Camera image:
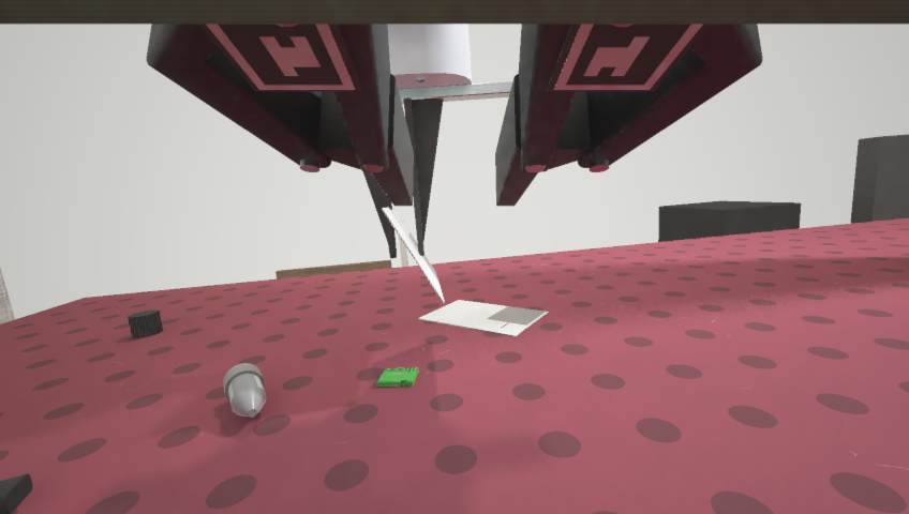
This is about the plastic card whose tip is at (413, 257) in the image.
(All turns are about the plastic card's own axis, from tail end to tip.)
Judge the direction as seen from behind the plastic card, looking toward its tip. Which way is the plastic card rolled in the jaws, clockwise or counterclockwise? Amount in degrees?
Clockwise, 27 degrees

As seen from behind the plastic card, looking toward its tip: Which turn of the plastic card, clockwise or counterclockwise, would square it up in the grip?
Counterclockwise

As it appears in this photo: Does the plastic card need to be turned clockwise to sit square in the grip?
Yes

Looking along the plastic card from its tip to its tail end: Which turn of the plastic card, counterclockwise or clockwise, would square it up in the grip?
Clockwise
